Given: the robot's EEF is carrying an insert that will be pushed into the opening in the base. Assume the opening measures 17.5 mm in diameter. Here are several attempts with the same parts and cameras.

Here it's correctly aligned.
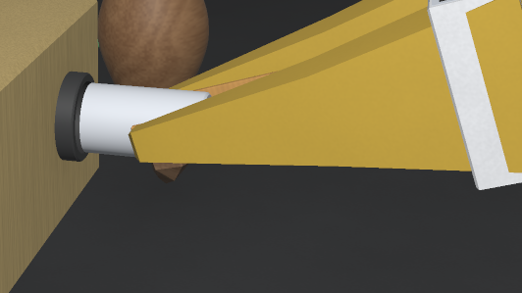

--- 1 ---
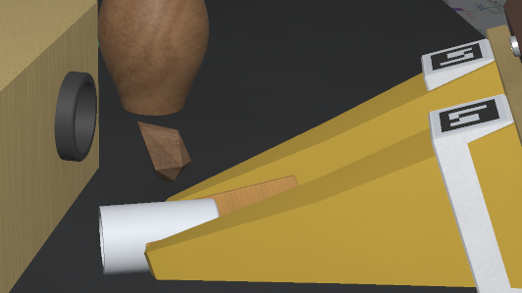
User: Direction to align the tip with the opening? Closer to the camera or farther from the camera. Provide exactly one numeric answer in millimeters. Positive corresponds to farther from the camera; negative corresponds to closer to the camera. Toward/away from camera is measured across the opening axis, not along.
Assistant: -14.1
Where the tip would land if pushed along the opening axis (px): (88, 238)
